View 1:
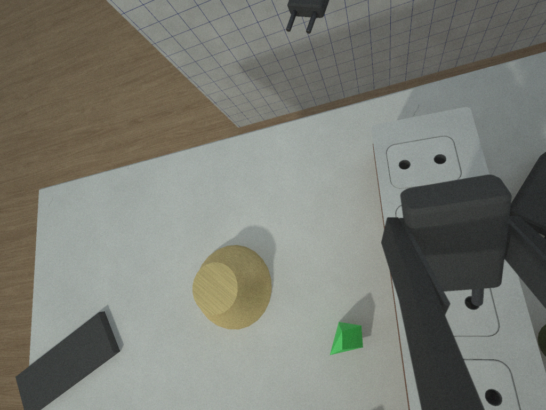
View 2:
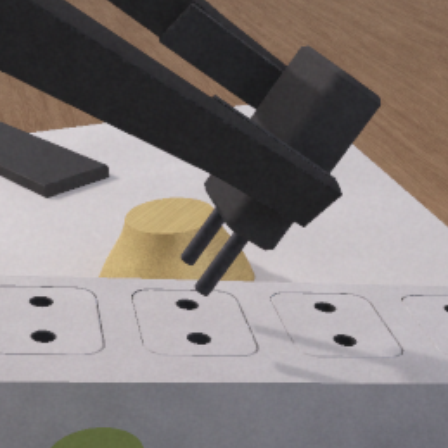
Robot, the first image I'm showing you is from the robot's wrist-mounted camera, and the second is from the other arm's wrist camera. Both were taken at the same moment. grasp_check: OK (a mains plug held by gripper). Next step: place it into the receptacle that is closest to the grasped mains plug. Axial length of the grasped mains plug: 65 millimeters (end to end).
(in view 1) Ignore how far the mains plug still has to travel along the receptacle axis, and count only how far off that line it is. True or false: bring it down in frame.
False

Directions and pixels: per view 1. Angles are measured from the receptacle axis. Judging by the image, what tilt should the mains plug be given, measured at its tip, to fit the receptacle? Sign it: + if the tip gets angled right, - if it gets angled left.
-2°

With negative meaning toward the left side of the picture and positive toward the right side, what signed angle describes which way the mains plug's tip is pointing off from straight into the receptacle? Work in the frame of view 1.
+2°

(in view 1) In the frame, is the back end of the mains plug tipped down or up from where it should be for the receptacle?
up
